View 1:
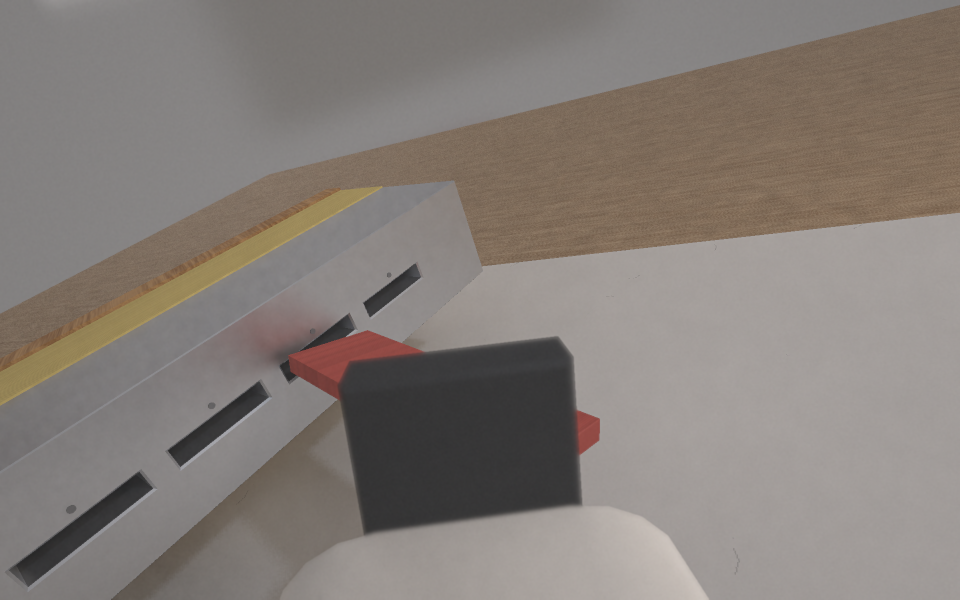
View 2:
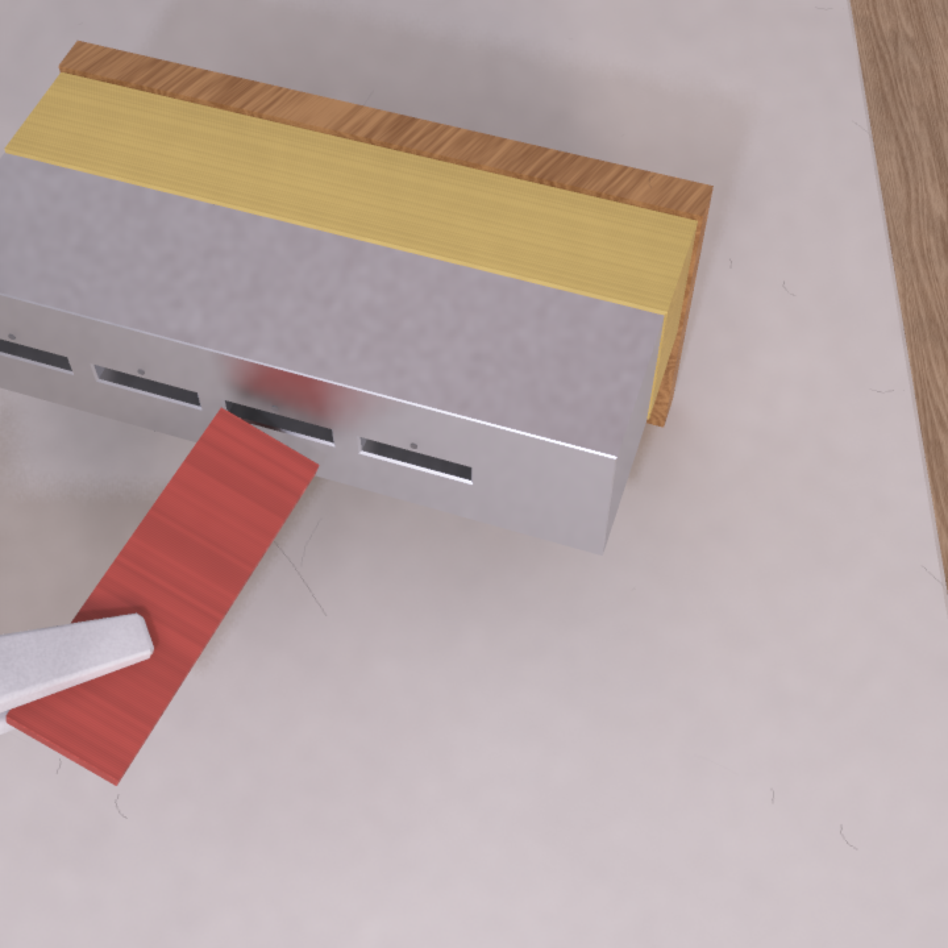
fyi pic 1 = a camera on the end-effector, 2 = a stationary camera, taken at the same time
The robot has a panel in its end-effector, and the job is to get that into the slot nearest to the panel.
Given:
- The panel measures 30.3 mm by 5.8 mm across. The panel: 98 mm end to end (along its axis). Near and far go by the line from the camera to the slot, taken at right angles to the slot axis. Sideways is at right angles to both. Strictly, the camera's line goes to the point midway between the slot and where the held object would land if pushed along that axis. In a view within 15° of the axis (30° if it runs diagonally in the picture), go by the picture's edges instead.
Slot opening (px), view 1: (320, 346)
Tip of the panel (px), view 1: (330, 349)
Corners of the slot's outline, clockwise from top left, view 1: (280, 366), (348, 314), (356, 329), (289, 381)
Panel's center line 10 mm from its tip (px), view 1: (346, 356)
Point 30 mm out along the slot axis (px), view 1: (376, 359)
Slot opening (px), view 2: (278, 423)
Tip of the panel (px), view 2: (269, 440)
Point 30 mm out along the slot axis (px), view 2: (233, 511)
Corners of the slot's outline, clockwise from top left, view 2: (223, 401), (330, 430), (332, 444), (226, 415)
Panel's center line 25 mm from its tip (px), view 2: (221, 512)
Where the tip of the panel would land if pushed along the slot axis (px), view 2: (277, 423)
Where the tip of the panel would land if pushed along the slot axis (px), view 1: (320, 347)

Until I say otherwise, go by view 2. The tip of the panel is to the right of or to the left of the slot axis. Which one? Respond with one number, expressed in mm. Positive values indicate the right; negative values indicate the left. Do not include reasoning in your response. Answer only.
0

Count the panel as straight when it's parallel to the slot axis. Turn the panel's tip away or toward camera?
away

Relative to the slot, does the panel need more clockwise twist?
No.

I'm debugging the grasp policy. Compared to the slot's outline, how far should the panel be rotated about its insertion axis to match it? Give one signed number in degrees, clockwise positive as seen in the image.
-17.8°

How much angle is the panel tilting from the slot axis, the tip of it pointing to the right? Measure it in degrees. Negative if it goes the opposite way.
+6.1

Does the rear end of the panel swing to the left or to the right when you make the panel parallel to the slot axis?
Right

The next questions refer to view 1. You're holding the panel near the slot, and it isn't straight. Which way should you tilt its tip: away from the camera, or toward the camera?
toward
